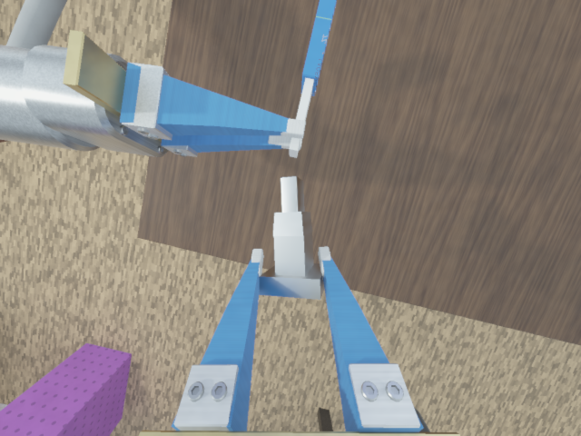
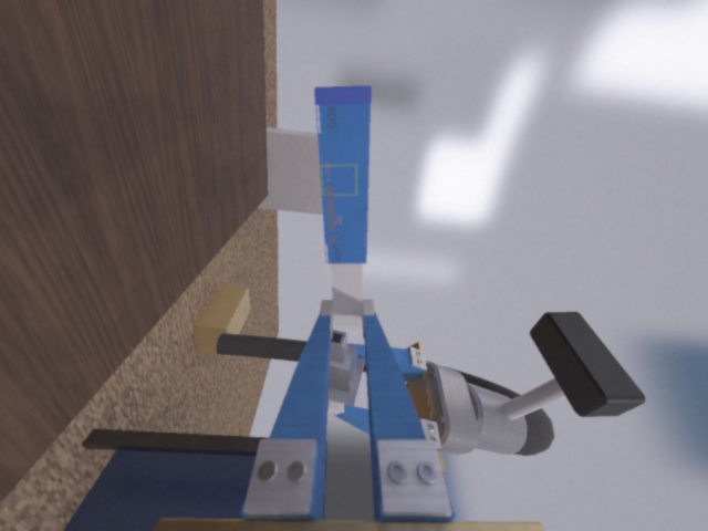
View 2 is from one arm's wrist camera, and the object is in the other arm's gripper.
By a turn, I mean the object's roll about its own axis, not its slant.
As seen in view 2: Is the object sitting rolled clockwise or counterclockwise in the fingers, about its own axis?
clockwise

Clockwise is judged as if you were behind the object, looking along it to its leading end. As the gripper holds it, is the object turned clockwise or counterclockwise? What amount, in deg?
counterclockwise, 15 degrees

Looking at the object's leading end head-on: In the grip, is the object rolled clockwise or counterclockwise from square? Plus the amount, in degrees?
clockwise, 15 degrees
